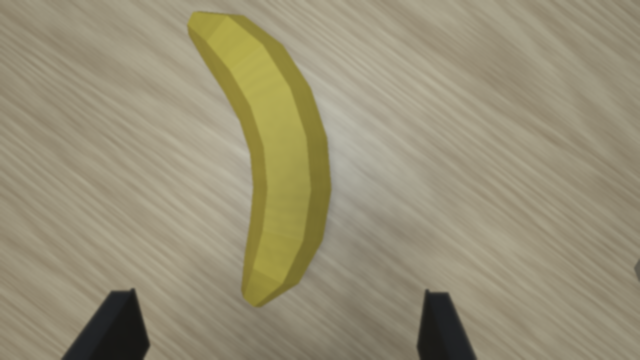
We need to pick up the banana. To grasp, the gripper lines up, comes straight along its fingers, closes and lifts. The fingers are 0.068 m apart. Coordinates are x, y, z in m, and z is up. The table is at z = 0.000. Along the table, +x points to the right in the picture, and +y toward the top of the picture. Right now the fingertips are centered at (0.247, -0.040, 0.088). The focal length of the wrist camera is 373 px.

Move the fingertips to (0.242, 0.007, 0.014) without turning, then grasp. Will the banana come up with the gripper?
Yes.

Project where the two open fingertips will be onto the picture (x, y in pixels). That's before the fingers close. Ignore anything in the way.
(211, 148) and (365, 148)

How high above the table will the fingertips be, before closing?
0.014 m

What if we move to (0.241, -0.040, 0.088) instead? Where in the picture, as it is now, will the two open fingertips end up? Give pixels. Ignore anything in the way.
(120, 317) and (396, 319)

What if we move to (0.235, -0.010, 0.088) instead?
(96, 193) and (373, 193)

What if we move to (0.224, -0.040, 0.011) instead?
(174, 253) and (325, 254)
